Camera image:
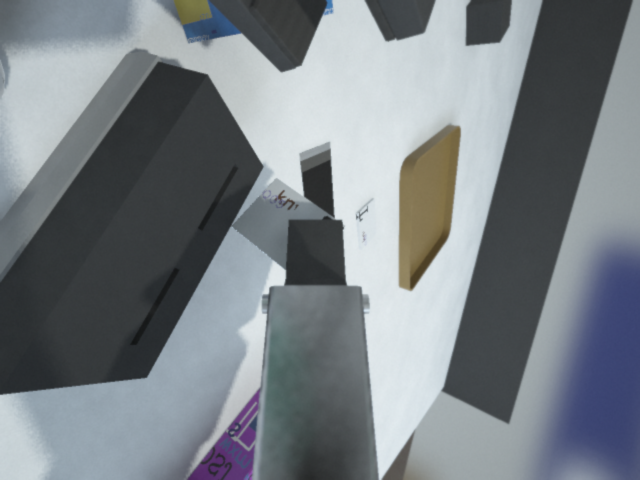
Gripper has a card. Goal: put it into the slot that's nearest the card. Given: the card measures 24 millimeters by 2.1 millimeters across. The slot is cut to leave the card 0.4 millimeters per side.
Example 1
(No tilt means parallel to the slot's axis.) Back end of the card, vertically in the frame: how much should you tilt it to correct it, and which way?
14°, up
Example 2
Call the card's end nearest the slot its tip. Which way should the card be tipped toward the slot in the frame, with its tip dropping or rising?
dropping
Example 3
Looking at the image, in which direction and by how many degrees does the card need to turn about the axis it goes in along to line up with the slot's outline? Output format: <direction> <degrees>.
counterclockwise 3
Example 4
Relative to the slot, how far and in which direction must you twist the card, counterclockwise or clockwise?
Twist it 3° counterclockwise.
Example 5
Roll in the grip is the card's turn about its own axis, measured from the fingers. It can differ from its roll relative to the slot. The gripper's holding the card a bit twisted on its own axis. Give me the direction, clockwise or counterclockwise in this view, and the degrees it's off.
Counterclockwise, 10°
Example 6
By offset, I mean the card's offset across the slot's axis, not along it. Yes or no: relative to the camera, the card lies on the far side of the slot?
Yes
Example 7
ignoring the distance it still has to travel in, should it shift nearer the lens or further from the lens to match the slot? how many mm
nearer the lens, 12.5 mm
